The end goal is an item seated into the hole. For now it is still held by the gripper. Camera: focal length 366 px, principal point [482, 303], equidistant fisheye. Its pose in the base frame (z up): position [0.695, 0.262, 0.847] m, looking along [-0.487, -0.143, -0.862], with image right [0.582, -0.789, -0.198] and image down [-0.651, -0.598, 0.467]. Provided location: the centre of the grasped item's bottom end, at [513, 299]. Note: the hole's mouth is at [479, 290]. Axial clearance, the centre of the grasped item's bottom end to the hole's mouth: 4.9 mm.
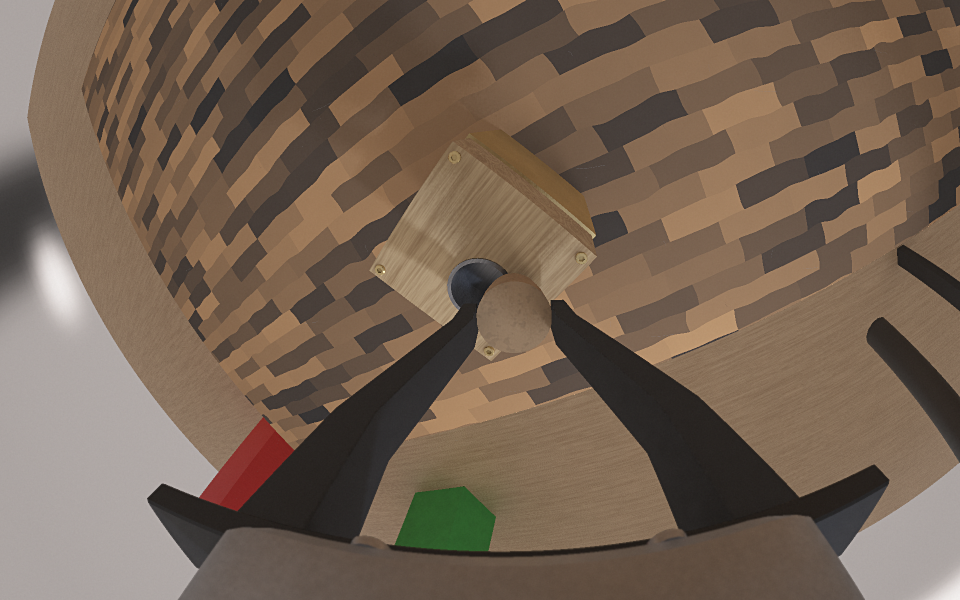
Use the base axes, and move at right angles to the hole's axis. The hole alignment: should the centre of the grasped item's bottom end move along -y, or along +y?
+y
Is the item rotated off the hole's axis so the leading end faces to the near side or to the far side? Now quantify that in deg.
13° to the far side
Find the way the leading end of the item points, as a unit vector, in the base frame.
[-0.24, -0.02, -0.97]
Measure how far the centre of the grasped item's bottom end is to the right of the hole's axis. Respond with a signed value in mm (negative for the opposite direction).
17.8
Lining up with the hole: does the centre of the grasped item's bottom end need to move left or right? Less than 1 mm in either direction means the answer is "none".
left
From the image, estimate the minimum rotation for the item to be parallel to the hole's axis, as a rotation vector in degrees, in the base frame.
[1, -14, 0]
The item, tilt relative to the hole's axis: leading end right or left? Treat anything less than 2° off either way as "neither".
left
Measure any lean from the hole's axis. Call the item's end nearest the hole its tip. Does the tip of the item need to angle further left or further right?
Further right
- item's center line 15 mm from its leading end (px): [513, 308]
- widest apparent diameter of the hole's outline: 60 px
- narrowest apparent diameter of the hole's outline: 52 px
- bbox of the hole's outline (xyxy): [451, 262, 509, 316]
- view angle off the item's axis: 16°
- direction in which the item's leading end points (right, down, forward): [0.07, -0.29, 0.95]
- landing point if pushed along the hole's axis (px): [514, 295]
